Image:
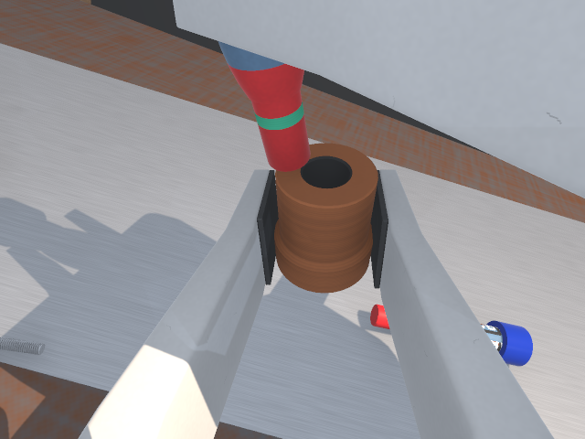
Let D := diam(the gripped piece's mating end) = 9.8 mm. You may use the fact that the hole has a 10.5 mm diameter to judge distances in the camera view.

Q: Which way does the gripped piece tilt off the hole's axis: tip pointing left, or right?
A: right
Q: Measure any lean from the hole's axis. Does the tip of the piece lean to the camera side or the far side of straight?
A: It leans to the far side, by 3°.
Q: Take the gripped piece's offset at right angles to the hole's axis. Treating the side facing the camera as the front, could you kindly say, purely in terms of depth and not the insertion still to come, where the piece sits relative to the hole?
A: Behind it
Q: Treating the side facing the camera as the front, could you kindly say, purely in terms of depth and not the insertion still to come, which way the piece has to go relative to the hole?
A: Toward the front
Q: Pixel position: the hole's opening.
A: (326,171)
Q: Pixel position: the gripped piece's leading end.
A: (289,157)
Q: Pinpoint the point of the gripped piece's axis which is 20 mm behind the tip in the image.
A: (271,74)
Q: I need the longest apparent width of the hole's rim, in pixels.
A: 48 px
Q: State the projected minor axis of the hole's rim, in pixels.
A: 30 px
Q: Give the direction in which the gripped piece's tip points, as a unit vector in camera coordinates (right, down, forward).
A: [0.16, 0.66, 0.74]
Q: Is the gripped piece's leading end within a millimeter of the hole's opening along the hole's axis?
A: yes
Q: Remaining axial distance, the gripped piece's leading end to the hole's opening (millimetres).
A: 0.8 mm
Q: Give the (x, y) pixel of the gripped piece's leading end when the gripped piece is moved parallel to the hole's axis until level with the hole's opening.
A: (289,160)
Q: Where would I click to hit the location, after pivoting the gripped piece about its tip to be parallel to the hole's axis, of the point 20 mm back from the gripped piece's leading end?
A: (285,71)
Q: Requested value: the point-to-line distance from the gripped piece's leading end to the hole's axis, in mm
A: 9.1 mm
